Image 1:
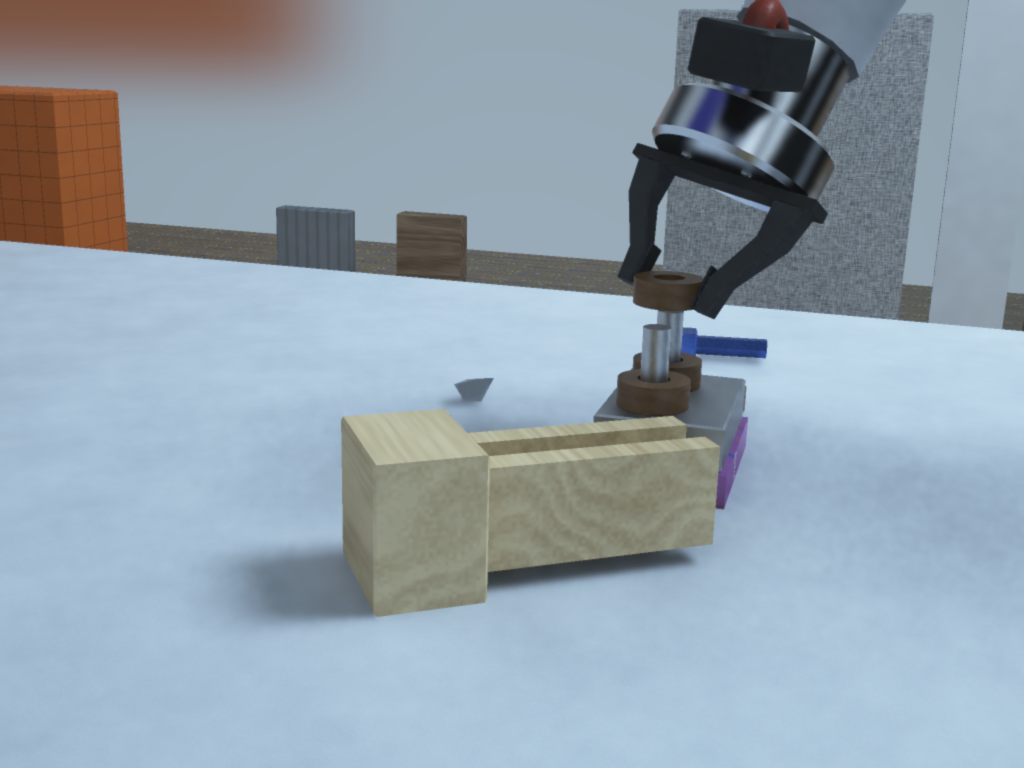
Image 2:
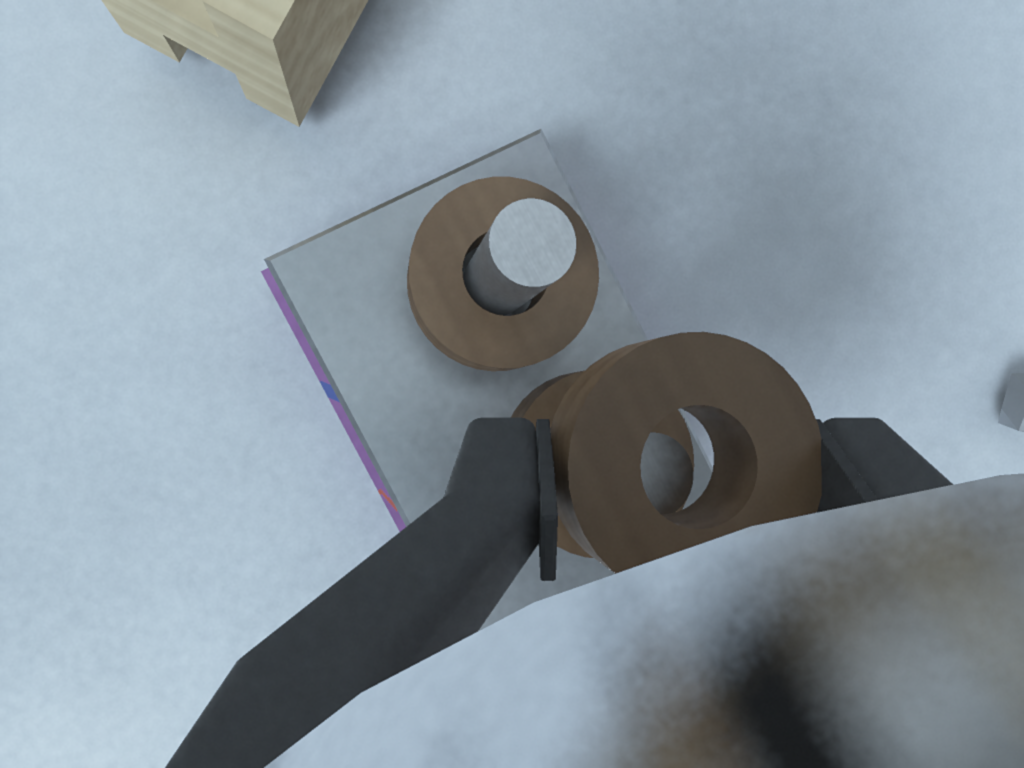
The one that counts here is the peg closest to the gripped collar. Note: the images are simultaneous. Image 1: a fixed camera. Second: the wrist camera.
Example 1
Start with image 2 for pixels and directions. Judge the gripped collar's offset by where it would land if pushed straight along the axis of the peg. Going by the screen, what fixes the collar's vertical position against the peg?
Bring it lower

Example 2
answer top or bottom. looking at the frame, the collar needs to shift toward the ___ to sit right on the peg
bottom
